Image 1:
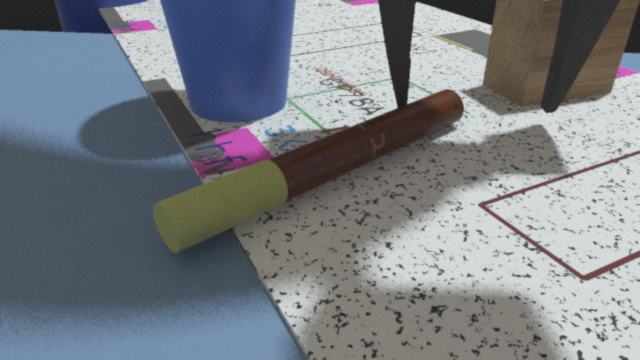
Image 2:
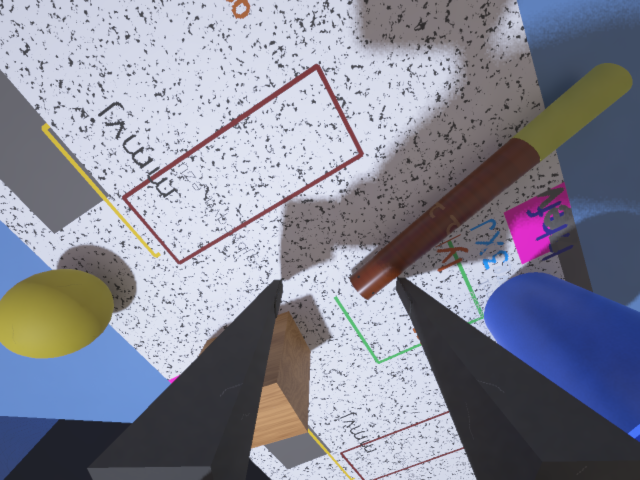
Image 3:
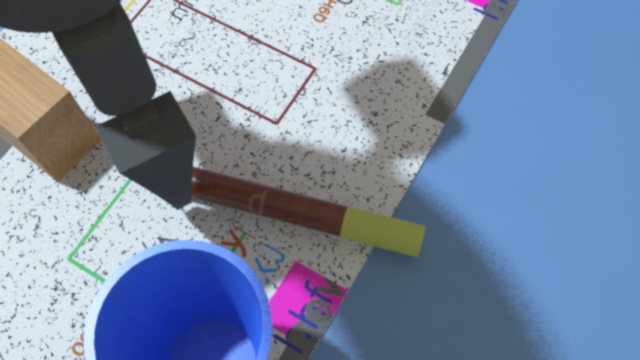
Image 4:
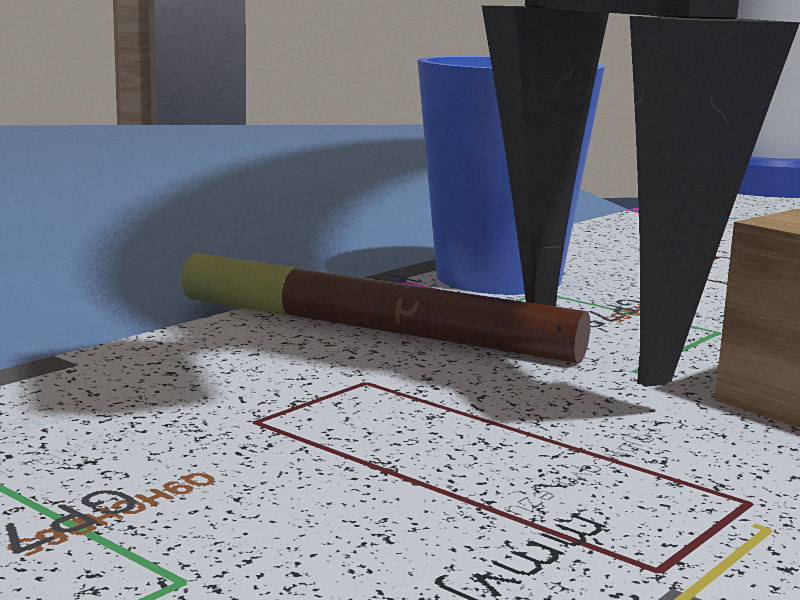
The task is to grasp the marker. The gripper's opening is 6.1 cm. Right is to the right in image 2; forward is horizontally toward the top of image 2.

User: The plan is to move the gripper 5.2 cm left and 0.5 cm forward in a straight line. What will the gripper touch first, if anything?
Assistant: The marker
